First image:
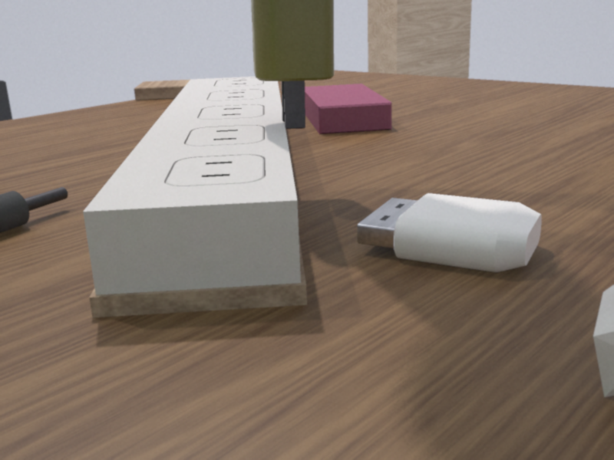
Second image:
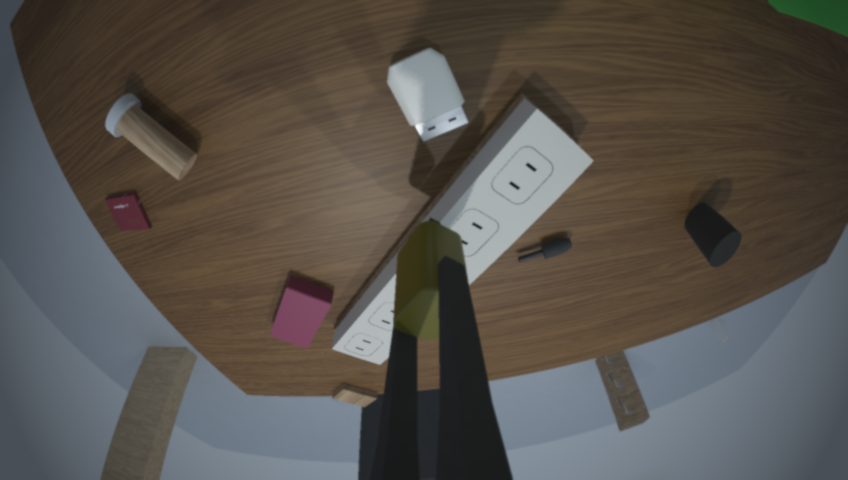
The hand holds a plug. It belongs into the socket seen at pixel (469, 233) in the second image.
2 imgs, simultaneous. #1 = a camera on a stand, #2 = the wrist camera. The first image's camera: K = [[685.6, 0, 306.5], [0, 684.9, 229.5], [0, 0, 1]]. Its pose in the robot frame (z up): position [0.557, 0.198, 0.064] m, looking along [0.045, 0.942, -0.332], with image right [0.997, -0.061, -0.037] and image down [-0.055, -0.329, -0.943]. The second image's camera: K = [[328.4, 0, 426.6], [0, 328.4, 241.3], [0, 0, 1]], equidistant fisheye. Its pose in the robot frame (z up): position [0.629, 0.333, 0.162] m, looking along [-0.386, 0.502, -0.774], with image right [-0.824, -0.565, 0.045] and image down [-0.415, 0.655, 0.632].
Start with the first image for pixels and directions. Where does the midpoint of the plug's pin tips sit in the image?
[293, 125]
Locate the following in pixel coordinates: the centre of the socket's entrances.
[226, 134]
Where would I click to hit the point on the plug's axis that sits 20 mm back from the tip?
[292, 60]
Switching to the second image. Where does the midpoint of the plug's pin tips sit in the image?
[428, 229]
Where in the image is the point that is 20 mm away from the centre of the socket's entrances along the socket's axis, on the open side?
[475, 258]
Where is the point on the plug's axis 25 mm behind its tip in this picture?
[429, 260]
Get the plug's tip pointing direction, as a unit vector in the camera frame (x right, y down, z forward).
[-0.02, -0.63, 0.78]
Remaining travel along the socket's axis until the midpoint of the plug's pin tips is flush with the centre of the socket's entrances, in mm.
0.3 mm
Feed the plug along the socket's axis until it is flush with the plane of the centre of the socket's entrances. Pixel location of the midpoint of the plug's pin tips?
[428, 228]
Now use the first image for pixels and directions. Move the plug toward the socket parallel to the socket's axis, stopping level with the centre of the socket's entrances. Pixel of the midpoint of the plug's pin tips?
[293, 125]
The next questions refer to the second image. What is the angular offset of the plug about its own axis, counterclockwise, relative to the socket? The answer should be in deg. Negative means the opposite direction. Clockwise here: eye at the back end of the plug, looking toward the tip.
2.3
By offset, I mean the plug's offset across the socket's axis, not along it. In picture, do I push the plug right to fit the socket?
Yes
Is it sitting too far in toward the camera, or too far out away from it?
Too far in toward the camera
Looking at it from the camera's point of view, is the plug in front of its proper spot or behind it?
front
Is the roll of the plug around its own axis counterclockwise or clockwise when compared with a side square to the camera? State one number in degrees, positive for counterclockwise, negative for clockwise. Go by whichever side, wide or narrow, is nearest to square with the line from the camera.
-34.1
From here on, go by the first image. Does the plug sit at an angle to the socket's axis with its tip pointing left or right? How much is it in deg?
left, 1.3°
